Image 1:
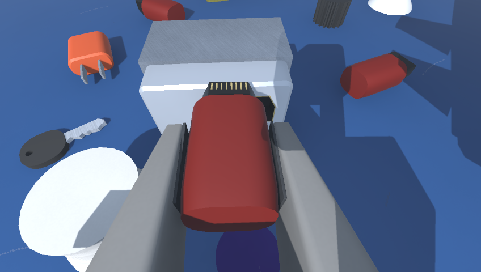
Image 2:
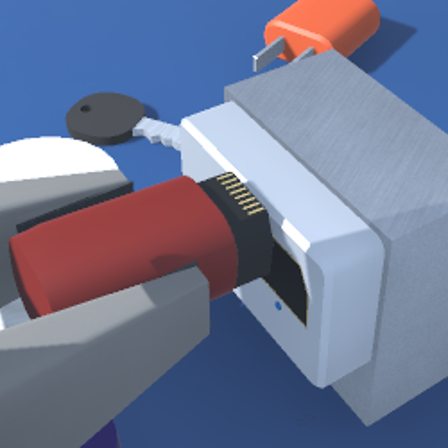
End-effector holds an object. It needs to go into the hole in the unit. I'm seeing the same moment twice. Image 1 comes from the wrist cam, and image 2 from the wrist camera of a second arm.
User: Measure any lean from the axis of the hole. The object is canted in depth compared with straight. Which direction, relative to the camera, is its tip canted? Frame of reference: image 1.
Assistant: Away from the camera
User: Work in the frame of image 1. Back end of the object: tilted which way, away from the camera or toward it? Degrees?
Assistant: Toward the camera, 3.4°
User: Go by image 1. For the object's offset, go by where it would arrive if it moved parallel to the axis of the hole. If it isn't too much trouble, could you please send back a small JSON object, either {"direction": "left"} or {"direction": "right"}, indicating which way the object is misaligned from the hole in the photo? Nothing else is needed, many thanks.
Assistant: {"direction": "left"}
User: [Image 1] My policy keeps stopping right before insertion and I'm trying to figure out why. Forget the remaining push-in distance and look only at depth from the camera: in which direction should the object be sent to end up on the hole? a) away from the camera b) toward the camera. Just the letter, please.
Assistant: a
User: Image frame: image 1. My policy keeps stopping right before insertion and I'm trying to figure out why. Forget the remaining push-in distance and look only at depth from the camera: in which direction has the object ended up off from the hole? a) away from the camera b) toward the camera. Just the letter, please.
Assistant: b
